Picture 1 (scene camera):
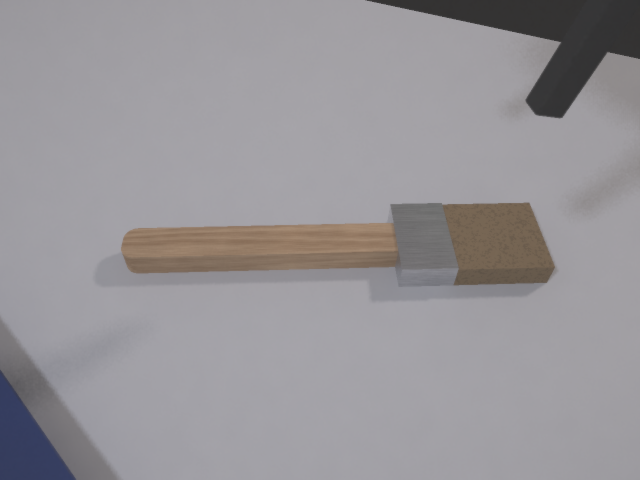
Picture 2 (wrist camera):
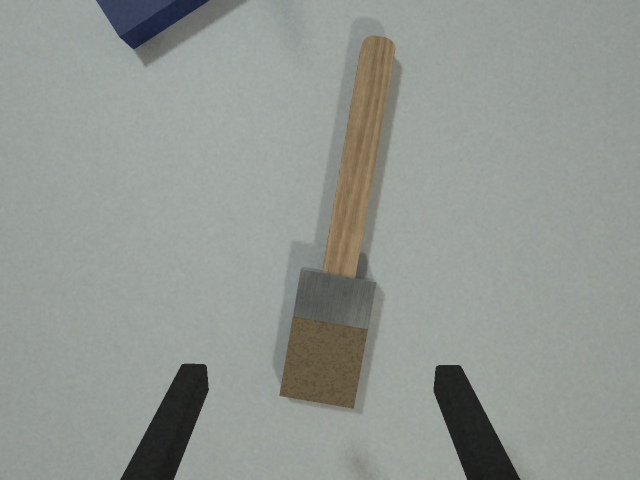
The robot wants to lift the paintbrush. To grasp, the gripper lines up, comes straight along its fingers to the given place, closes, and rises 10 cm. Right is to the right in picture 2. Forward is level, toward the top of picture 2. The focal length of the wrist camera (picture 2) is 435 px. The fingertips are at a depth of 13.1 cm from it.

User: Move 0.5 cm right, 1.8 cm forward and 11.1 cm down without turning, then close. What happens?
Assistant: It's held firmly, and lifts cleanly.

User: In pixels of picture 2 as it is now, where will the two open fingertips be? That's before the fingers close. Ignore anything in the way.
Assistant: [268, 273] and [391, 273]
